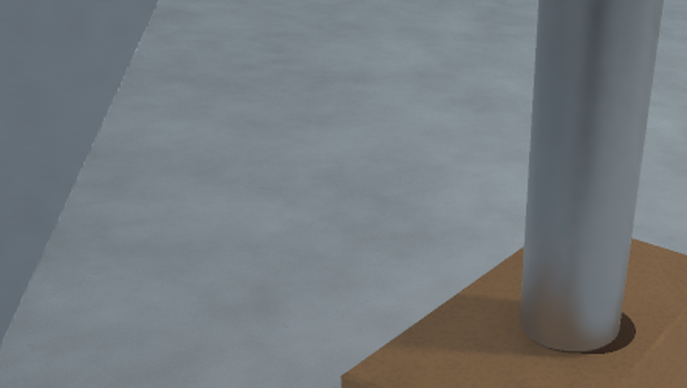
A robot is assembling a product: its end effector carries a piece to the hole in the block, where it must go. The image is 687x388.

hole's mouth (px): (586, 326)
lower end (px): (569, 328)
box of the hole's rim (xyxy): [536, 300, 635, 354]
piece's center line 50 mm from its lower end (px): (584, 174)
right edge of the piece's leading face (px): (612, 333)
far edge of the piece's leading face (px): (571, 306)
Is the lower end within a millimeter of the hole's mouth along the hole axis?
yes
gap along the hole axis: 0.5 mm
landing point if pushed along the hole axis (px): (569, 330)
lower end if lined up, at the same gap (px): (586, 324)
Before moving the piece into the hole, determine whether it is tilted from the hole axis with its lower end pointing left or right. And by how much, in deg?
0 degrees
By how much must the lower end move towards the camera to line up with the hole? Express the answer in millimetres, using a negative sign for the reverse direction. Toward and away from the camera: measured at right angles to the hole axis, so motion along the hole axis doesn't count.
-3.2
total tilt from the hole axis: 0 degrees
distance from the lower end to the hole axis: 6.0 mm
